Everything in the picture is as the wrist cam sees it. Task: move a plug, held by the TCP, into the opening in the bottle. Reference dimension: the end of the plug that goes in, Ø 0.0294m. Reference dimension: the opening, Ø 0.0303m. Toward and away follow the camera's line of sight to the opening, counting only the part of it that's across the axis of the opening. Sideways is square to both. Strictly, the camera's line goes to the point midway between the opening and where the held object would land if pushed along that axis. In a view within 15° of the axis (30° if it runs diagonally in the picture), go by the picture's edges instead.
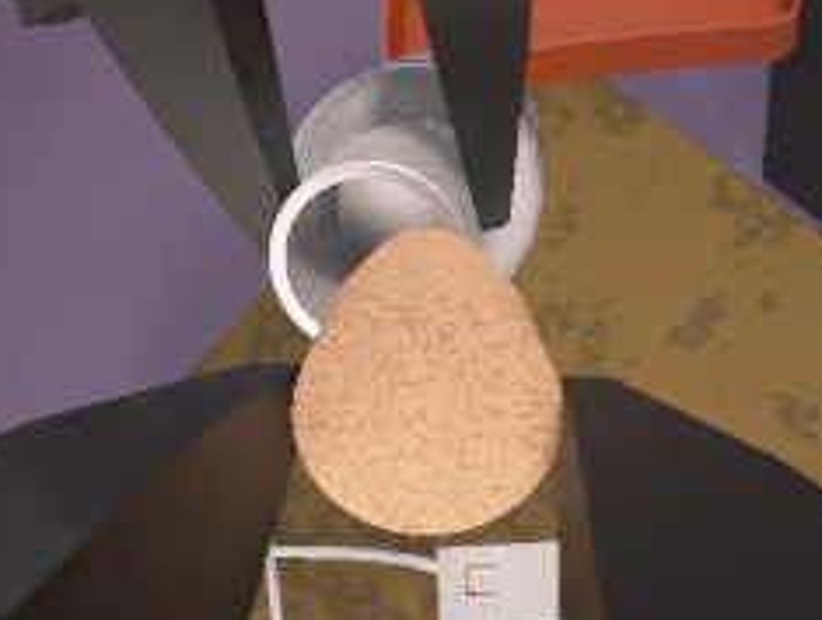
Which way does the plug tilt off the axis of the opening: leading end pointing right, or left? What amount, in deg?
left, 6°
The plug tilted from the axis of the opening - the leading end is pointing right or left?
left
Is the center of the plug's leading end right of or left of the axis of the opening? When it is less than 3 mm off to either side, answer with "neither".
right
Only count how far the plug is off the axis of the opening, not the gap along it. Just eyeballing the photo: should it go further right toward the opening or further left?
It should go further left.
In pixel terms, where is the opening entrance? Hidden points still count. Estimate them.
[367, 263]
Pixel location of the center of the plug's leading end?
[428, 294]
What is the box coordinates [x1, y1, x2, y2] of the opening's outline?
[284, 178, 453, 343]
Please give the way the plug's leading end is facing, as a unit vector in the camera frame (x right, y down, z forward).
[-0.11, -0.42, 0.90]
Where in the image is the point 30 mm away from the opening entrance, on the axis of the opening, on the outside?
[330, 323]
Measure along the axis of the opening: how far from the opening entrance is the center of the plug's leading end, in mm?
13.0 mm
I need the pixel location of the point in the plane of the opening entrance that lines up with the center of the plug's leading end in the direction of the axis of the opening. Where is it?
[436, 270]
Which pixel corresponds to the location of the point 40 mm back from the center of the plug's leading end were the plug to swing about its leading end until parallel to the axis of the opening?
[389, 403]
